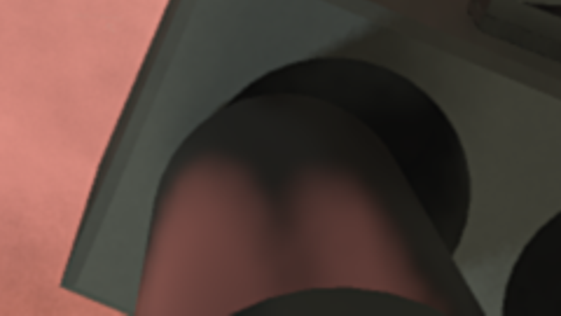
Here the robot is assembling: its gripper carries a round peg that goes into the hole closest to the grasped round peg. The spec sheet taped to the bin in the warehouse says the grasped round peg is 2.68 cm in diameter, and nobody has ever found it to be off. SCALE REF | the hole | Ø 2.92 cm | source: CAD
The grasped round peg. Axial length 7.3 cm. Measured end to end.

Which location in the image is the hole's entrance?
(332, 191)
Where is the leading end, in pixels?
(281, 222)
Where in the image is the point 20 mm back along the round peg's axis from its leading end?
(291, 277)
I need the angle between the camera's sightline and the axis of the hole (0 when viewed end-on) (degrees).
23.8
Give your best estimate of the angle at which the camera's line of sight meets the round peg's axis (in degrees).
13.8
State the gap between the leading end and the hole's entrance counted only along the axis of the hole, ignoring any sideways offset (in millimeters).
3.5
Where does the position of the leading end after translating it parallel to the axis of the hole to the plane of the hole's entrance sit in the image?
(281, 207)
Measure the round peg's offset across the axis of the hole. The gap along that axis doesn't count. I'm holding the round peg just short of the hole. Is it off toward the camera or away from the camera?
It's off away from the camera.
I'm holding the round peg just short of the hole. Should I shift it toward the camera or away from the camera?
I should shift it toward the camera.
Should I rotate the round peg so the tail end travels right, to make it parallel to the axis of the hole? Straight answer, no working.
No
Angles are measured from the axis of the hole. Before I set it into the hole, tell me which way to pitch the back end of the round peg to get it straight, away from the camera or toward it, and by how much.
Away from the camera by 11.3°
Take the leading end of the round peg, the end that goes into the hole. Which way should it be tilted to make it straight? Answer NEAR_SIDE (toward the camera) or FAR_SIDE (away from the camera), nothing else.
NEAR_SIDE
